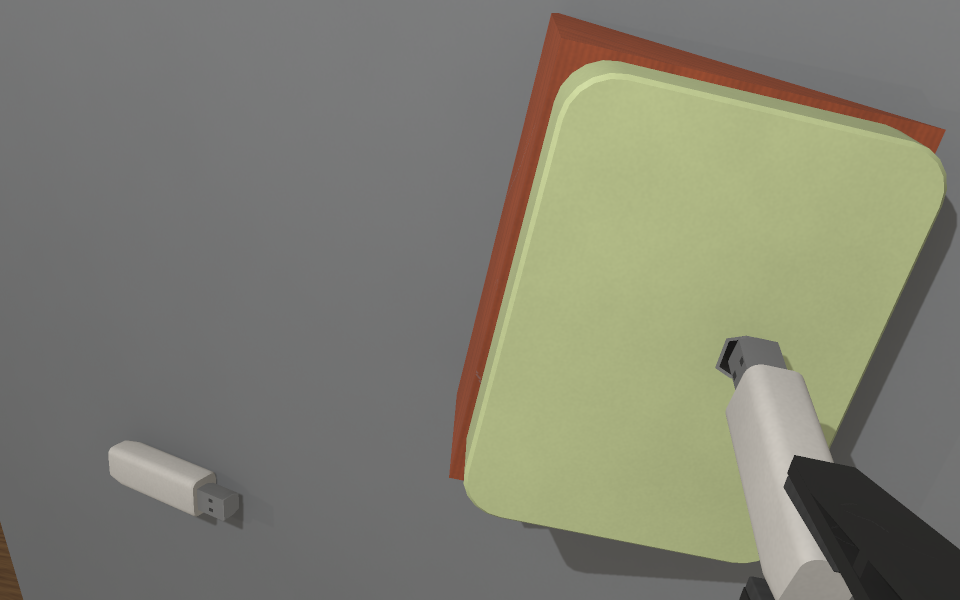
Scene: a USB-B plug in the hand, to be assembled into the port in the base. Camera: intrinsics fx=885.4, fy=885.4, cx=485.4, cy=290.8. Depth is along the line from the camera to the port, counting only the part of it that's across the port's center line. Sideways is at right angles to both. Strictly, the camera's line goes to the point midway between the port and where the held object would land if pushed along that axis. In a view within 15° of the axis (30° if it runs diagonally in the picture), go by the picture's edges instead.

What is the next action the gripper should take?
Swing the USB-B plug's tail end 7.5 degrees right and 7.6 degrees toward the camera, pivoting on its tip. Shift the USB-B plug 2 mm left and 2 mm away from the camera. Then push it straight in.
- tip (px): (751, 353)
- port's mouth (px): (742, 357)
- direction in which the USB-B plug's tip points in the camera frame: [0.06, -0.57, 0.82]
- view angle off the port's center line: 31.9 degrees
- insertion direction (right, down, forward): [0.02, -0.41, 0.91]
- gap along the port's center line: 3 mm
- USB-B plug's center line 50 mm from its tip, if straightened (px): (842, 522)
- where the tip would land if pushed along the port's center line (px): (747, 345)
